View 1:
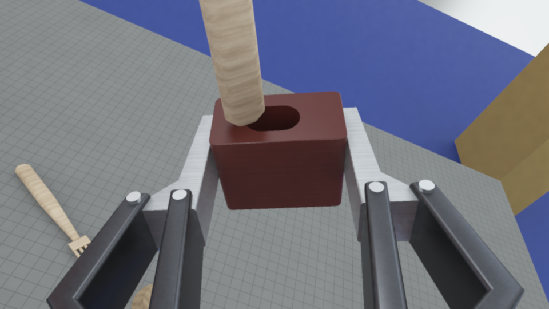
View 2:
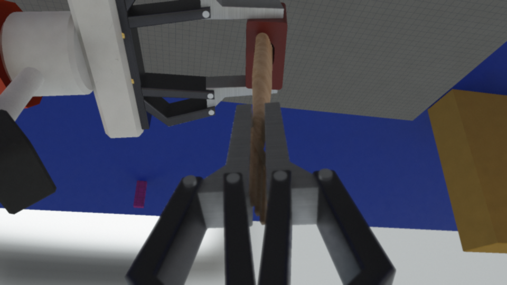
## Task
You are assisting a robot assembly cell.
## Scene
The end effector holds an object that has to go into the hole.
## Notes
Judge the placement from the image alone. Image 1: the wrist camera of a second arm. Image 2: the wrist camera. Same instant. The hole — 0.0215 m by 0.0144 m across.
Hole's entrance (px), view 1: [272, 118]
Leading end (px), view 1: [246, 119]
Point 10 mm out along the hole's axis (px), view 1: [270, 97]
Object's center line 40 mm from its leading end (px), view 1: [230, 25]
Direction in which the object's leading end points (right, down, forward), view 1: [0.08, 0.68, 0.73]
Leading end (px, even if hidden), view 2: [264, 41]
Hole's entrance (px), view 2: [264, 55]
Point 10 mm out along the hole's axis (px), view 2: [263, 61]
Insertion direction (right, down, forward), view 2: [0.05, -0.62, 0.78]
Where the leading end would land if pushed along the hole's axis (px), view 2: [264, 41]
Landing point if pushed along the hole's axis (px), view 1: [246, 120]
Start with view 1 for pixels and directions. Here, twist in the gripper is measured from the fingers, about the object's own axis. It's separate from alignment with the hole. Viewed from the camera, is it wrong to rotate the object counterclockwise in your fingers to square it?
Yes
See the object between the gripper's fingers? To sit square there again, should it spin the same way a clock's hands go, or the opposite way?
It should spin the same way as a clock's hands, by 17°.
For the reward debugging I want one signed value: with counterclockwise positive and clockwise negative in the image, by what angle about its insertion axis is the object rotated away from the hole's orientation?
23°
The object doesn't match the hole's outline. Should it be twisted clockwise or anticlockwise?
clockwise
